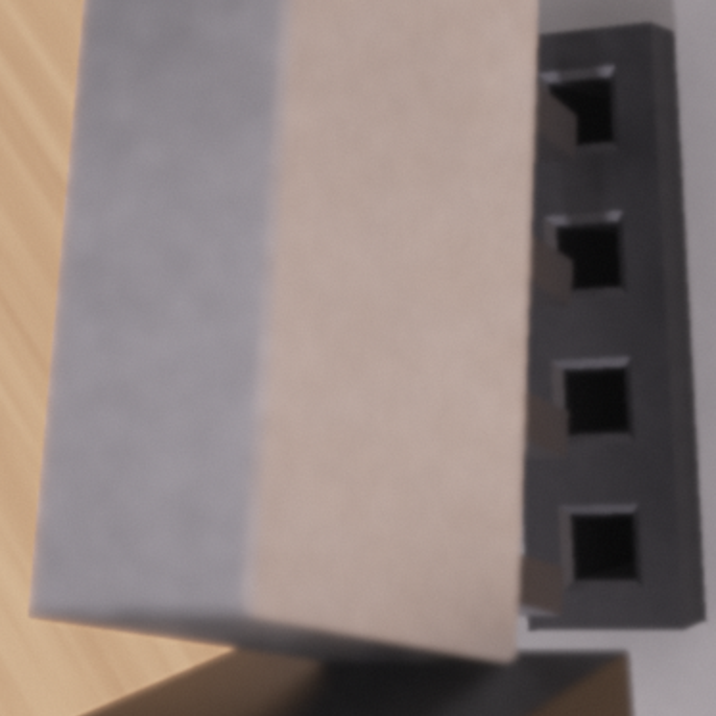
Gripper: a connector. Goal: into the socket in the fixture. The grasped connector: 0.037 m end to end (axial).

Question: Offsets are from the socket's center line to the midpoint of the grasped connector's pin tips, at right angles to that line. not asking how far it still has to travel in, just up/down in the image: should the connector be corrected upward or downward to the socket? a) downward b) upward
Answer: b
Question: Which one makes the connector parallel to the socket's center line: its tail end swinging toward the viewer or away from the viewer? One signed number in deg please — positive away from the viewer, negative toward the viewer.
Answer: 0
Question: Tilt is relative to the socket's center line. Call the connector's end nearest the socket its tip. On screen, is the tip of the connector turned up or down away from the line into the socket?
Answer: down
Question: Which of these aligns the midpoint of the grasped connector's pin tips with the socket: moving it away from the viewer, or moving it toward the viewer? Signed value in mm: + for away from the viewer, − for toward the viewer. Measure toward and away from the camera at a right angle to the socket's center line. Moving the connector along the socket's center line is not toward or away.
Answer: 0.1
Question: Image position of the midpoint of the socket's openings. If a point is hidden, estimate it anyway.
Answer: [588, 328]
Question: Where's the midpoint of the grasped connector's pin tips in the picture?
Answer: [547, 359]
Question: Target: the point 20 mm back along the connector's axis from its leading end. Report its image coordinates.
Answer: [378, 268]
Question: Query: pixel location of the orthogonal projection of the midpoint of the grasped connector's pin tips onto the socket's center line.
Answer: [545, 328]
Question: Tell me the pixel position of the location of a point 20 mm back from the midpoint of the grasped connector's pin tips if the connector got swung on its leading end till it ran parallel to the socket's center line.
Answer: [376, 367]
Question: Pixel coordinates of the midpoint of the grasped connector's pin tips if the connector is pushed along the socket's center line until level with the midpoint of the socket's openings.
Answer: [590, 357]
